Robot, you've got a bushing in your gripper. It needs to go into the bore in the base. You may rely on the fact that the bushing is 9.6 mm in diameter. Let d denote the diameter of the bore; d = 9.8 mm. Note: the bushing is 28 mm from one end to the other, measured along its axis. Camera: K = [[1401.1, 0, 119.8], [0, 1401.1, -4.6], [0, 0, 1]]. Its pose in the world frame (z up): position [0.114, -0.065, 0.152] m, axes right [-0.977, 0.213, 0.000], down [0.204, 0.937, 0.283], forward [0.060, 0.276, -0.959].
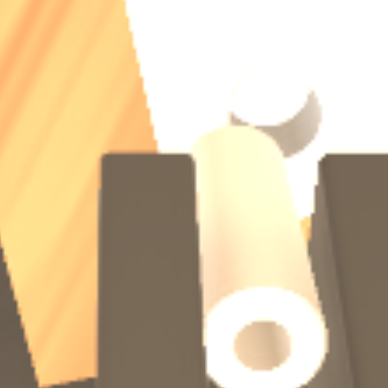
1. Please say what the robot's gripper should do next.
Swing the bushing's tail end 2.7° toward the camera, pivoting on its tip. Move the bushing 5.2 mm right and 2.4 mm away from the camera. Then slide it straight in.
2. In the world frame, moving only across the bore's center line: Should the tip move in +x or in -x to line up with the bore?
-x
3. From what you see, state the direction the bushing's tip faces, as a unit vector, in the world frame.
[-0.01, -0.05, -1.00]
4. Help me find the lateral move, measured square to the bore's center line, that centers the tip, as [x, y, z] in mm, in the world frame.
[-5.3, 2.3, 0.0]
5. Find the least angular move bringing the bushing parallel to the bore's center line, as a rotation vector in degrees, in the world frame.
[3, -1, 0]
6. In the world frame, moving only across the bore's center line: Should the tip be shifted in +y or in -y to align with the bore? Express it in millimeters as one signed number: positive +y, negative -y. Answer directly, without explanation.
2.3
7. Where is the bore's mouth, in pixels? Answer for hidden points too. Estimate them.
[276, 120]
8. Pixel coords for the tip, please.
[234, 172]
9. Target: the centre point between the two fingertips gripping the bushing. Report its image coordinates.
[249, 242]
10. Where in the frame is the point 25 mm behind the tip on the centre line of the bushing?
[258, 319]
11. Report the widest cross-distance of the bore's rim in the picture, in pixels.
94 px
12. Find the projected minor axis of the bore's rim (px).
87 px
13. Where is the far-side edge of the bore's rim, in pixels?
[286, 162]
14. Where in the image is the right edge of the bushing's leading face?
[284, 160]
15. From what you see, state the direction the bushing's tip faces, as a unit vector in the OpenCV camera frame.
[0.00, -0.33, 0.94]
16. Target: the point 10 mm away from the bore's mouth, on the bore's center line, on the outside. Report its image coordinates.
[287, 158]
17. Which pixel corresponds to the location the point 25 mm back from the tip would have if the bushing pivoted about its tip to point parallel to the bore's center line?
[259, 305]
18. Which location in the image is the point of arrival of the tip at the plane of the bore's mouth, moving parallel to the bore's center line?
[222, 110]
